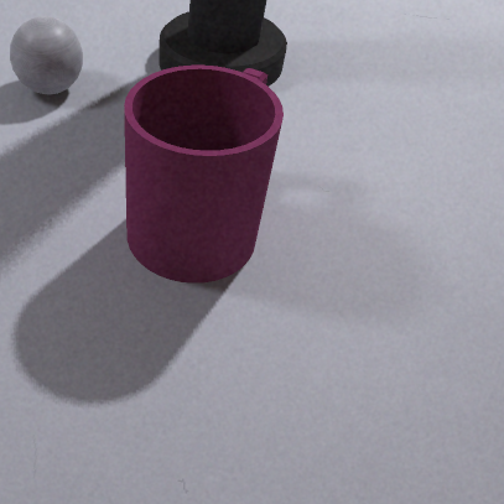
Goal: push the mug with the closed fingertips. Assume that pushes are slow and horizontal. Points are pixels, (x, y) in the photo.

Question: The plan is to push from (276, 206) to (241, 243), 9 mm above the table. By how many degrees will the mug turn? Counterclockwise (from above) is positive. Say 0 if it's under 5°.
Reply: -22
